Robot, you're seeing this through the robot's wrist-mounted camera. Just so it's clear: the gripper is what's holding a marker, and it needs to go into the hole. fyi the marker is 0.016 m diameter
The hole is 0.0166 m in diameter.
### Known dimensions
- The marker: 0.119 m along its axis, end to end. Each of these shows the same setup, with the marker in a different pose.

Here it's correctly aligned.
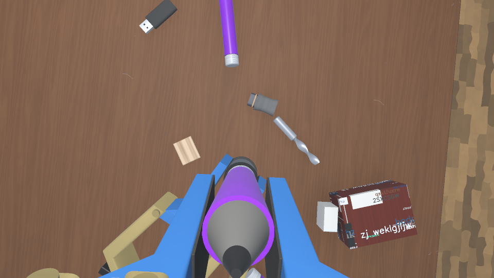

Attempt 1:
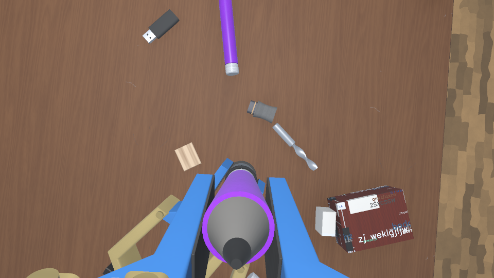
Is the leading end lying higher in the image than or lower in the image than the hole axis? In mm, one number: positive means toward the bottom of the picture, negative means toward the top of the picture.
0
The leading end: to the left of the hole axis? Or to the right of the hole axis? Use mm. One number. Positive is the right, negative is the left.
0
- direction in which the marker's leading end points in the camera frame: [-0.01, 0.05, 1.00]

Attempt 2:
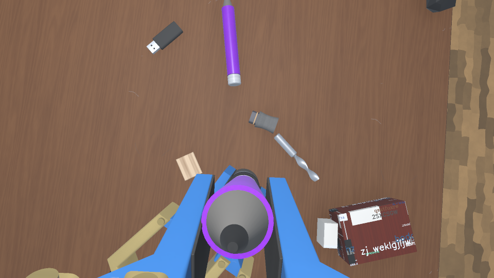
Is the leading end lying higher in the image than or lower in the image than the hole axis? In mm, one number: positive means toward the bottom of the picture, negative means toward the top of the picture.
0
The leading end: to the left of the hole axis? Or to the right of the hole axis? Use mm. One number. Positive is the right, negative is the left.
0
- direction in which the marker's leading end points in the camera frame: [0.01, 0.10, 1.00]
